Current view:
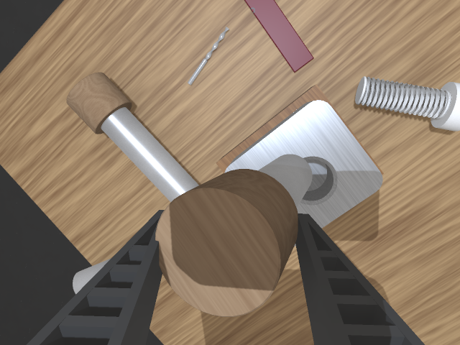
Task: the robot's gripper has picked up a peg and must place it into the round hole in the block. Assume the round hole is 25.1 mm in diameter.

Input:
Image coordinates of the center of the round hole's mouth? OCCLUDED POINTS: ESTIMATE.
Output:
[311, 181]
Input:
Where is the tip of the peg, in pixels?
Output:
[290, 174]
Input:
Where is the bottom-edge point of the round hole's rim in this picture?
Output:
[310, 201]
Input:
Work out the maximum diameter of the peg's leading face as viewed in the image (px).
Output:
36 px
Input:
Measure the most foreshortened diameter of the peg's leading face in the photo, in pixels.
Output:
35 px
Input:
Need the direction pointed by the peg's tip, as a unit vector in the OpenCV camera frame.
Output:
[0.35, -0.18, 0.92]
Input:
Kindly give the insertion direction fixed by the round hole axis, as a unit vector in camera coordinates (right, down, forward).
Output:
[0.13, -0.19, 0.97]
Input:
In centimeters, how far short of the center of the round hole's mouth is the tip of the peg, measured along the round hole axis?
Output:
Hard to tell from nearly end-on: roughly 0.00 to 0.70 cm. A side view would help.
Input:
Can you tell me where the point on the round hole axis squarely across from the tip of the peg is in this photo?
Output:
[312, 181]
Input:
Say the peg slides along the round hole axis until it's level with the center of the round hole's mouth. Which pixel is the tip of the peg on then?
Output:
[290, 174]
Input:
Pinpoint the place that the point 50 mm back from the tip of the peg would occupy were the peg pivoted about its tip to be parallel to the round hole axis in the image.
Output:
[296, 197]
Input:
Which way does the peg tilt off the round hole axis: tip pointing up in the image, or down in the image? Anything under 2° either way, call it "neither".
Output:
neither
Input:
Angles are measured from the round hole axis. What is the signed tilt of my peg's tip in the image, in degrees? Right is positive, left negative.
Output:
12.8°
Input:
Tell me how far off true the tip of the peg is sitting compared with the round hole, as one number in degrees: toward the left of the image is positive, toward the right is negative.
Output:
-12.8°
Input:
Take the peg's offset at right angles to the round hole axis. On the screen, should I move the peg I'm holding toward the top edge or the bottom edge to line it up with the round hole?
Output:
bottom
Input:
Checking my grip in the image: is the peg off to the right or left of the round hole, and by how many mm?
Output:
Left, 12.3 mm
